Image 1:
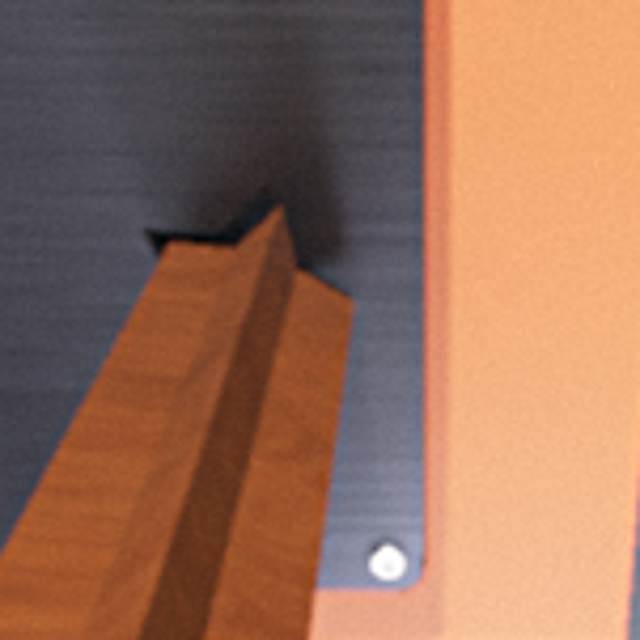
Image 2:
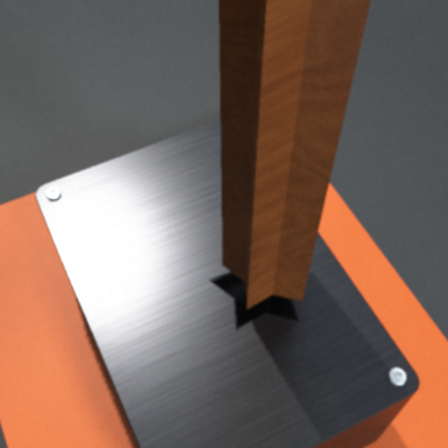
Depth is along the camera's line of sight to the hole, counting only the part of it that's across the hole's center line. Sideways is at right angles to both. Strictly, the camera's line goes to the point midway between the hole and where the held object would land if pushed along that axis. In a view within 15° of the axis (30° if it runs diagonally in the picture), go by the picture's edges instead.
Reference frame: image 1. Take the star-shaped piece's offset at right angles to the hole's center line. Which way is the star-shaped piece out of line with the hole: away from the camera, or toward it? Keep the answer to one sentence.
It is out of line toward the camera.
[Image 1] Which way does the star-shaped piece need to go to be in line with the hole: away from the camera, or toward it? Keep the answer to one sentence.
It needs to go away from the camera.
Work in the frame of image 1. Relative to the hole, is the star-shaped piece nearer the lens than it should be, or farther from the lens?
Nearer
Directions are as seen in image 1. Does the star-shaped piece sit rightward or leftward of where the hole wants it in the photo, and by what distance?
Rightward, 2.2 mm
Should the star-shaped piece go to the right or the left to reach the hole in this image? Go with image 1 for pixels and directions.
The left
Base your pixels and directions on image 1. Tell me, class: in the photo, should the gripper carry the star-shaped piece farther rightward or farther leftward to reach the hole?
It should carry it farther leftward.
